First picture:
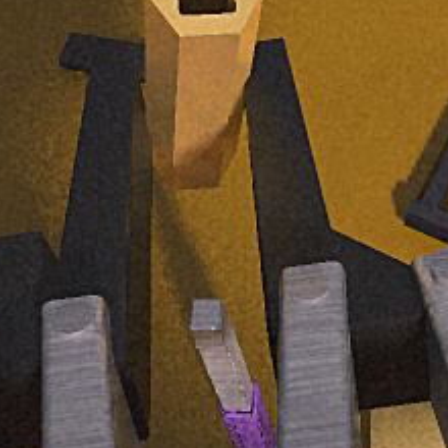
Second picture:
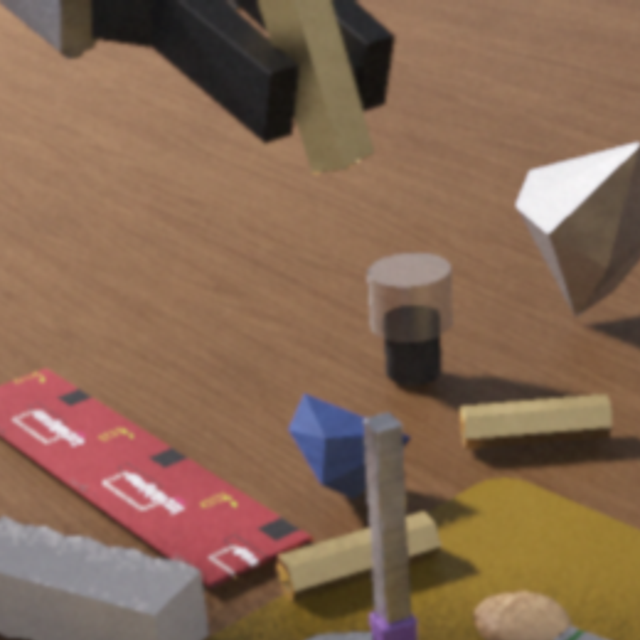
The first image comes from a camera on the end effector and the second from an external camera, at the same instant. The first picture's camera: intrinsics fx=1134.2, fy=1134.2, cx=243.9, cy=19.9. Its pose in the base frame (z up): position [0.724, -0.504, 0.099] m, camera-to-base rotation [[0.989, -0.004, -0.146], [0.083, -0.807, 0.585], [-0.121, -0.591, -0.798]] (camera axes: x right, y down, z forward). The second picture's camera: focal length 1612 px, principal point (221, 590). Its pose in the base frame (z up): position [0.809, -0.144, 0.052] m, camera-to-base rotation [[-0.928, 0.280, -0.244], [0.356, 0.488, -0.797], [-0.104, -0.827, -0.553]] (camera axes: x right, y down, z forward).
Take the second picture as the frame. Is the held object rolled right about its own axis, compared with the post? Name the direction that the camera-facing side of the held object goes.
yes
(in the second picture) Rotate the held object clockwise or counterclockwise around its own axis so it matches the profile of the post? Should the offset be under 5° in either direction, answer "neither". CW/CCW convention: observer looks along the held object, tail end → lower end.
clockwise
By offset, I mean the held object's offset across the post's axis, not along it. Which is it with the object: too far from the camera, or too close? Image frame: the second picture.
Too close to the camera, 4.6 mm.
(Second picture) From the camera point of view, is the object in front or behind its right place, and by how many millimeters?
In front, 4.6 mm
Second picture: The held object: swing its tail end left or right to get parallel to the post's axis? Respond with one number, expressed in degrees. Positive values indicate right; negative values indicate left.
13
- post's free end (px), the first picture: (205, 312)
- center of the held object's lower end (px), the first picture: (191, 152)
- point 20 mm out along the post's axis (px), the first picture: (189, 270)
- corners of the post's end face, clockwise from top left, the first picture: (193, 299), (220, 300), (218, 326), (190, 325)
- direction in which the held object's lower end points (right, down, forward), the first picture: [-0.08, 0.51, 0.86]
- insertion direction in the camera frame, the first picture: [0.12, 0.59, 0.80]
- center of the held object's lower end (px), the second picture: (341, 158)
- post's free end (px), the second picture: (382, 420)
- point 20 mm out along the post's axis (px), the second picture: (377, 333)
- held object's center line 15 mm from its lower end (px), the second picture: (319, 82)
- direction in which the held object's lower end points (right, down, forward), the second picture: [0.32, 0.79, 0.52]
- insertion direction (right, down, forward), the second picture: [0.10, 0.83, 0.55]
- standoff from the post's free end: 58.9 mm
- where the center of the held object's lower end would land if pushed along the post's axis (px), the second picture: (359, 432)
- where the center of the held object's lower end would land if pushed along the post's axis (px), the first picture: (239, 303)
